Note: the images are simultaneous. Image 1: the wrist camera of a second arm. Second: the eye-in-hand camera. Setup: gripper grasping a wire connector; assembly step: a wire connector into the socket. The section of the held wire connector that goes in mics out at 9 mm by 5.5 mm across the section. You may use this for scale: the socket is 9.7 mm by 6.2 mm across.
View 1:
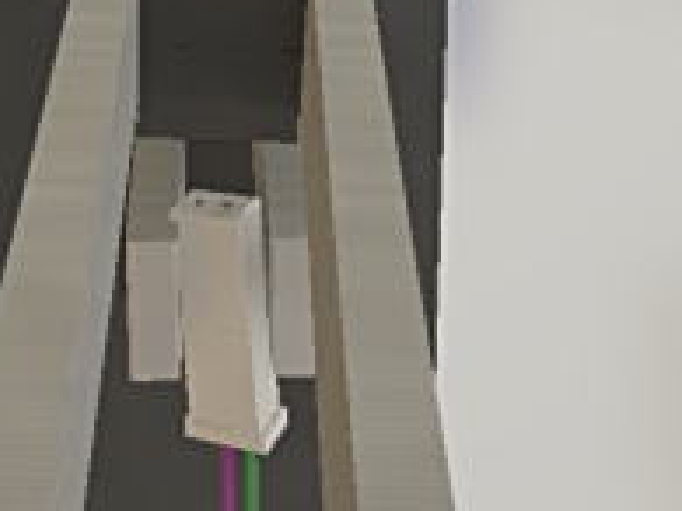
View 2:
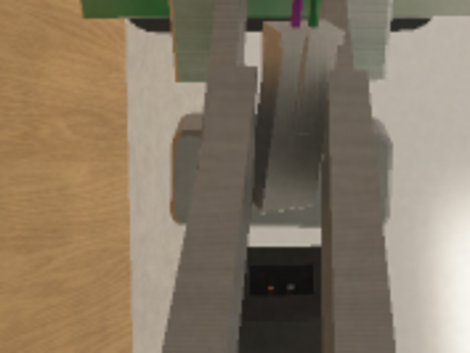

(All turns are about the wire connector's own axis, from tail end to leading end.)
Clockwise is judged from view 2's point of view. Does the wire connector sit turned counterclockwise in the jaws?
Yes
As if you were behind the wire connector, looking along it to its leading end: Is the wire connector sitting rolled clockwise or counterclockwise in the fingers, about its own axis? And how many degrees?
28° counterclockwise
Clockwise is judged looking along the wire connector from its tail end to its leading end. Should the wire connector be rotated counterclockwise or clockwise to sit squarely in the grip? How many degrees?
28° clockwise
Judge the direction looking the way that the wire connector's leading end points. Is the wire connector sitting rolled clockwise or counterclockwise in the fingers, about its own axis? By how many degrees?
28° counterclockwise
